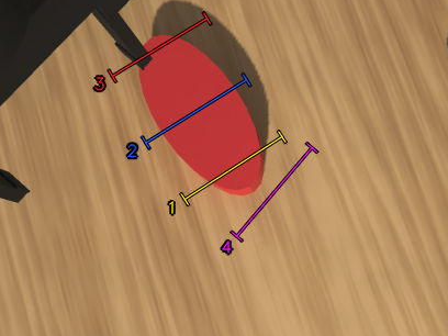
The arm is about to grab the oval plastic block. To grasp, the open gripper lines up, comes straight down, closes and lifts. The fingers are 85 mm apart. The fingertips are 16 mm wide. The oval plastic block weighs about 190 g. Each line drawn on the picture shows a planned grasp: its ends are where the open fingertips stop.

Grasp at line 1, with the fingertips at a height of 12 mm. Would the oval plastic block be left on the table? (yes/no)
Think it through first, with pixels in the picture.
Open fingertips: (184, 199) and (282, 136)
Way in: clear.
The fingers overlap it by 20 mm from their tips.
Width at the pads: 49 mm
Once gripped, the pads press on it about 20° from head-on.
Weight: about 190 g
Center of mass: (202, 115), 46 mm horizontally from the middle of where it's gripped
The pads can hold that.
Answer: no
